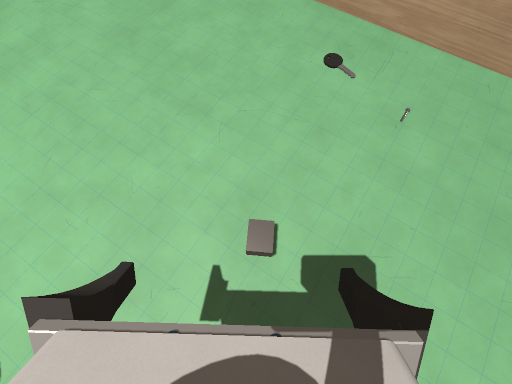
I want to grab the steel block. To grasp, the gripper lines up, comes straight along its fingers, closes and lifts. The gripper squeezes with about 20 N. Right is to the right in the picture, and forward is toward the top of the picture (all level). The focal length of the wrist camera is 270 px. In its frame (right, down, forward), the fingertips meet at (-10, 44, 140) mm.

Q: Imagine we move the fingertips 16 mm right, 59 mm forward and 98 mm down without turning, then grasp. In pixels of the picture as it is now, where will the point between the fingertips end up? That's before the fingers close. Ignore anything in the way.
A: (262, 223)

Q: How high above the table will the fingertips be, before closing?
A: 23 mm

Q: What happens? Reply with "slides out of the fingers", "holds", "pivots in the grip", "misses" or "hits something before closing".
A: slides out of the fingers
